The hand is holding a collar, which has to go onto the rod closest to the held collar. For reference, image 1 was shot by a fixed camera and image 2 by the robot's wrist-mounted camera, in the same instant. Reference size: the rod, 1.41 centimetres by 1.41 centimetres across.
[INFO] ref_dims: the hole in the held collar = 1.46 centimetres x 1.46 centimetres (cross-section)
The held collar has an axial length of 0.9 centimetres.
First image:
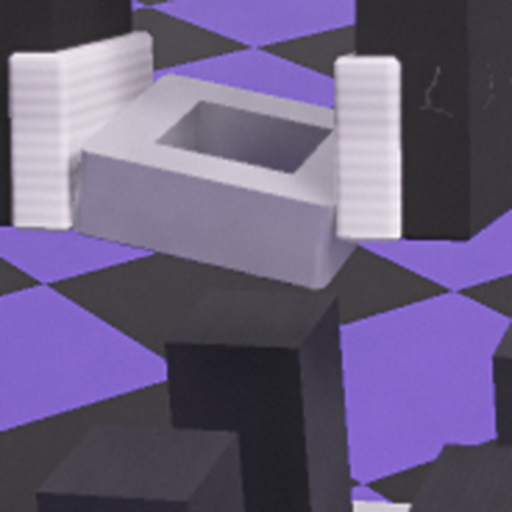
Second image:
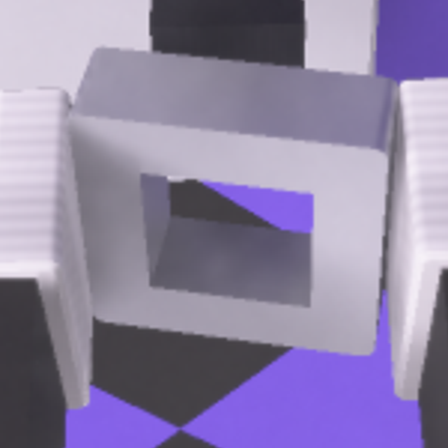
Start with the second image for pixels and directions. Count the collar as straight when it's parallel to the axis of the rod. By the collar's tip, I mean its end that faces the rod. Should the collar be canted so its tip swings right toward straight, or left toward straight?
Left
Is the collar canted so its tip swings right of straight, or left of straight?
Right
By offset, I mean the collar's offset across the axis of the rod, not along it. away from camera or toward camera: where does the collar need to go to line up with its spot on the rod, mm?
toward camera, 1.1 mm
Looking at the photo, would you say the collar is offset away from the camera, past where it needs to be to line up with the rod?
Yes
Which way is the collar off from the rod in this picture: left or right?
right
